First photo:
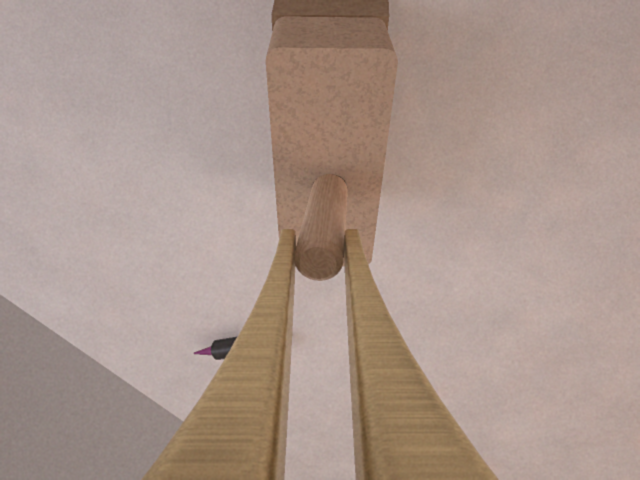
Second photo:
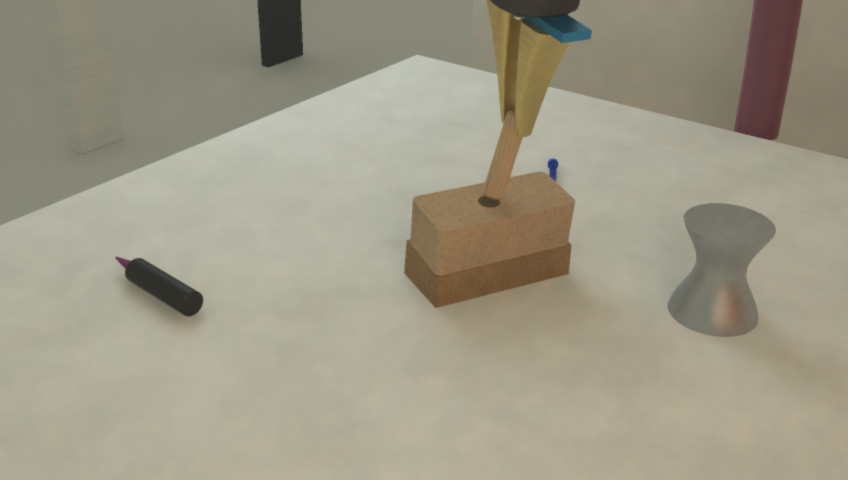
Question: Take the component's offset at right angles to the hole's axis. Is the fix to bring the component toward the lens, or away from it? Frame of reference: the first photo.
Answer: Away from the lens, 2 mm.

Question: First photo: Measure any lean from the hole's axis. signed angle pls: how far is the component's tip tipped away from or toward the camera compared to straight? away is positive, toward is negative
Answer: +15°

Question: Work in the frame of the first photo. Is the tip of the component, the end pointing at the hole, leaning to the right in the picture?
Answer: Yes

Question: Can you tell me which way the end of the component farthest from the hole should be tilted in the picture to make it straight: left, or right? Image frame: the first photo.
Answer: Right

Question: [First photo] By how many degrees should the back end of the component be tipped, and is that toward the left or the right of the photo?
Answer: 4°, toward the right.
